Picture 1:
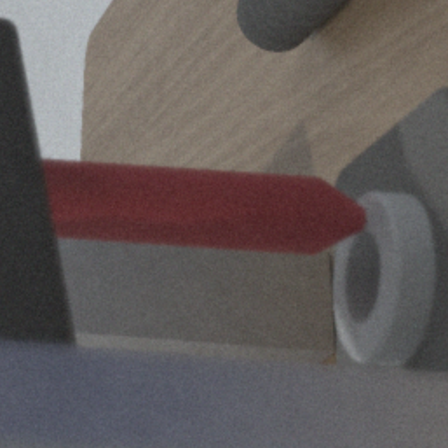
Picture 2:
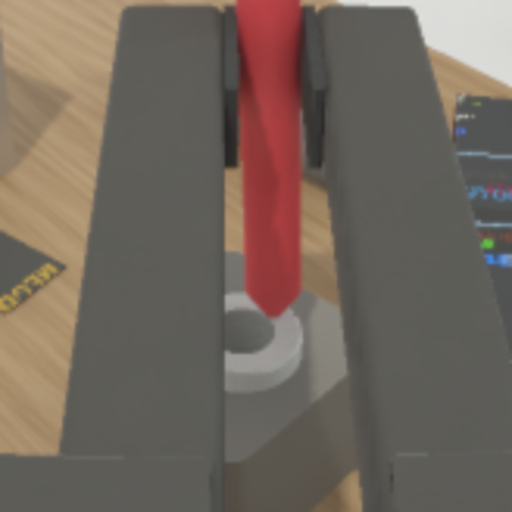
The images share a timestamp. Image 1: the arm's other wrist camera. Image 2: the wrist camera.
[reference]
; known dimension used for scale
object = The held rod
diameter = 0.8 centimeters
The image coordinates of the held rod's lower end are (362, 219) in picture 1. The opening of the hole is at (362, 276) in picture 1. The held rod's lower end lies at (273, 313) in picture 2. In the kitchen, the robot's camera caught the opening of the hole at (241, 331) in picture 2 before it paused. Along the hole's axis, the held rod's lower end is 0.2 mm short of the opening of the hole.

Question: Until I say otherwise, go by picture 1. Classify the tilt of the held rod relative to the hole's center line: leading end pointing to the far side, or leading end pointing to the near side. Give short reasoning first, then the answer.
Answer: If it were straight, the held rod would be seen about 69° from end-on
It's seen about 72° from end-on
Its back end leans 72 - 69 = 3° to the far side, so its leading end points to the near side
Final answer: Near side
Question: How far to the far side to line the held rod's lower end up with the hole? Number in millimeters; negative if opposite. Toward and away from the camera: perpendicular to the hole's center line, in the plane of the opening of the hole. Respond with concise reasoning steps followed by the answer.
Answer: Picture 1: leading end at (362, 219), hole at (362, 276)
Picture 2: leading end at (273, 313), hole at (241, 331)
Let g be the gap along the axis, d the offset away from picture 1's camera, and s the offset downward in picture 1
s ≈ -5.8 mm
In picture 1 it looks 0.4 mm out along the axis: 0.93 g + 0.35 d + 0.01 s = 0.4
In picture 2 it looks 4.6 mm across the axis (right is positive): -0.54 d - 0.84 s = 4.6
Solving: g = 0.3 mm, d = 0.5 mm
Final answer: -0.5
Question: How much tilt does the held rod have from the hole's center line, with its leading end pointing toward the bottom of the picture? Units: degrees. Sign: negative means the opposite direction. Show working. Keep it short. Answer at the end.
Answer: Leading end at (362, 219)
30 mm back along its center line: (68, 199)
If it were straight, that would be at (71, 195)
The difference has a component of 3.5 px toward the bottom of the picture
At about 9.88 px/mm, that's 3.5 / 9.88 = 0.4 mm
Its back end leans asin(0.4 / 30) = 1° that way, so its leading end points toward the top of the picture
Final answer: -1
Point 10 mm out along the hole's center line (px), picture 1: (265, 269)
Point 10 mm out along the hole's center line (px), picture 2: (242, 279)
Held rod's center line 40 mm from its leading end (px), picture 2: (269, 74)
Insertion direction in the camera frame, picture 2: [0.00, 0.86, 0.52]
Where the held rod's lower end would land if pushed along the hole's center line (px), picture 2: (273, 314)
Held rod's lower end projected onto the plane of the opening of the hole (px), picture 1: (364, 219)
